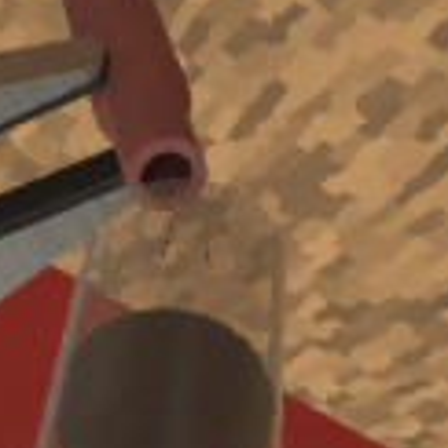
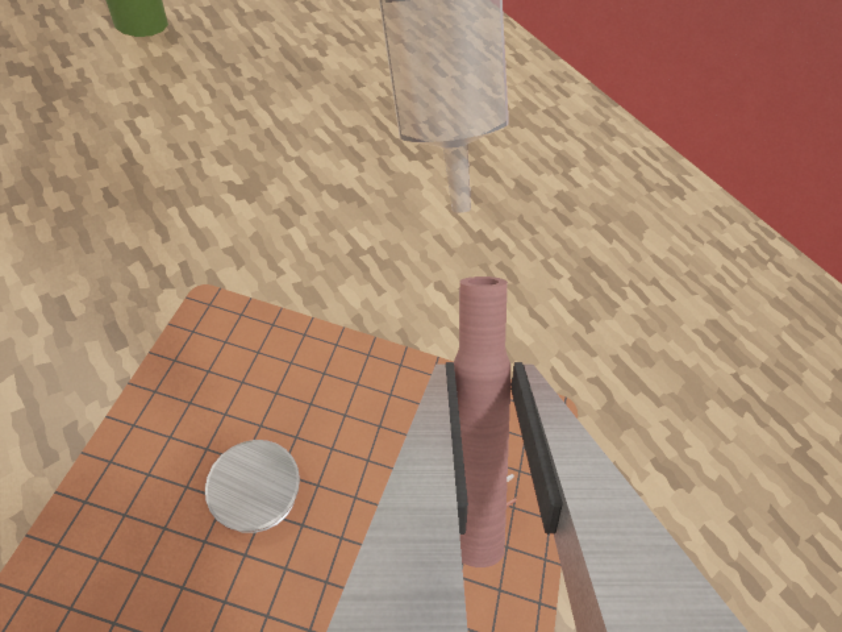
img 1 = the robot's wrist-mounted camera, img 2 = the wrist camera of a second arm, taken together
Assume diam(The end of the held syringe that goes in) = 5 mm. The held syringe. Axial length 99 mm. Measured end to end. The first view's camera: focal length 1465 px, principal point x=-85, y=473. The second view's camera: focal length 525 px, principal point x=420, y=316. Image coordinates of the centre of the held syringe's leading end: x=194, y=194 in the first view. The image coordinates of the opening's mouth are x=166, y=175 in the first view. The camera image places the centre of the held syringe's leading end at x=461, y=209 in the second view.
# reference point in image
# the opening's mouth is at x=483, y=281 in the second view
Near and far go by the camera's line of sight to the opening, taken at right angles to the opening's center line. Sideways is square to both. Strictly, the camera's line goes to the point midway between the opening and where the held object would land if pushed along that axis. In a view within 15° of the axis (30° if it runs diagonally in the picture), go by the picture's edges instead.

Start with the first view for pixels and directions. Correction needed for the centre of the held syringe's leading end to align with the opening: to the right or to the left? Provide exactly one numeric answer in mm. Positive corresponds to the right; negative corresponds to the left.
-2.3

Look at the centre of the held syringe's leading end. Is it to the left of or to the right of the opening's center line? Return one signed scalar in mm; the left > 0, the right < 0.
-2.3

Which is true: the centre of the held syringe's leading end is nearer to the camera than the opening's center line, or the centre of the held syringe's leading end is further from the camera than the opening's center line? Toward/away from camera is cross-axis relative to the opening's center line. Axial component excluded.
nearer

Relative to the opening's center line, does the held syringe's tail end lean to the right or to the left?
left
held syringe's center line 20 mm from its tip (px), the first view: x=181, y=286
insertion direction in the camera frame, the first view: [-0.03, -0.63, 0.77]
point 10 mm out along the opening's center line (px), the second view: x=484, y=234
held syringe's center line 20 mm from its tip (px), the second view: x=451, y=109
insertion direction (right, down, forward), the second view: [0.02, 0.96, 0.29]
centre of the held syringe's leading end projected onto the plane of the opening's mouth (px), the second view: x=461, y=278
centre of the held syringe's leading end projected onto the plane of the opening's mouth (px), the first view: x=172, y=135

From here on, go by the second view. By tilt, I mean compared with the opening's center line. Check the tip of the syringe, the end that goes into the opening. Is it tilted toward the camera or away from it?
Away from it

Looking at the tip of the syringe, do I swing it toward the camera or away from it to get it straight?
Toward

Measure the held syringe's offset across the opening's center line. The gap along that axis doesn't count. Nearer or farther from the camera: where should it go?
nearer
